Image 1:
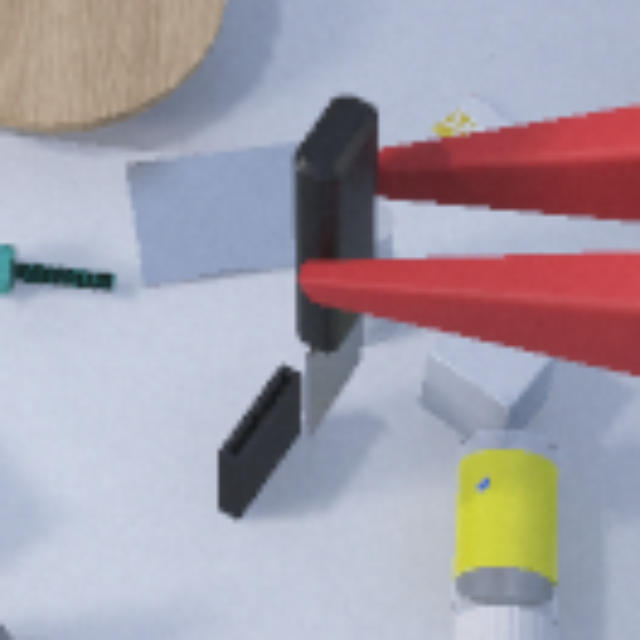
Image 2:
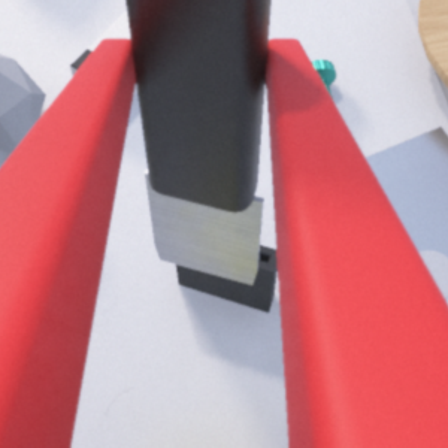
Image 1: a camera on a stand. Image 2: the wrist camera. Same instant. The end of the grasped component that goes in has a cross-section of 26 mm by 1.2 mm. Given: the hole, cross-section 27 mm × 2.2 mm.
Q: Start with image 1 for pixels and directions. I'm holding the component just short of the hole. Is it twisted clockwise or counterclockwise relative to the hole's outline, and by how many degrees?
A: Counterclockwise, 2 degrees.
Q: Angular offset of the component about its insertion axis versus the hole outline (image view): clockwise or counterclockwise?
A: counterclockwise
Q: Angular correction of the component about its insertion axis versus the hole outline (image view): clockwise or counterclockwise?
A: clockwise
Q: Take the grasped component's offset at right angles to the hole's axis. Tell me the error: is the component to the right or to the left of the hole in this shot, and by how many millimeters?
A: To the right, 18.5 millimeters
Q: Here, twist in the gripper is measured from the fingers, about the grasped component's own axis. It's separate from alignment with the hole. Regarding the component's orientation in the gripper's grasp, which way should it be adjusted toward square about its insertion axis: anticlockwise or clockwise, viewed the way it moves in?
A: Anticlockwise
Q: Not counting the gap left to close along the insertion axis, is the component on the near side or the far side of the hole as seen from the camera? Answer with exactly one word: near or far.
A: near
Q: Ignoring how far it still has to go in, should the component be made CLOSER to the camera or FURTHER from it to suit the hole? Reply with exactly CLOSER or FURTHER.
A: FURTHER
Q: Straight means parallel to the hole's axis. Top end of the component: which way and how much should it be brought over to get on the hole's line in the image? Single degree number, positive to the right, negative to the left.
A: 2°
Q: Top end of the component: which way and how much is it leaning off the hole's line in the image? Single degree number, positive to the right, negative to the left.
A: -2°
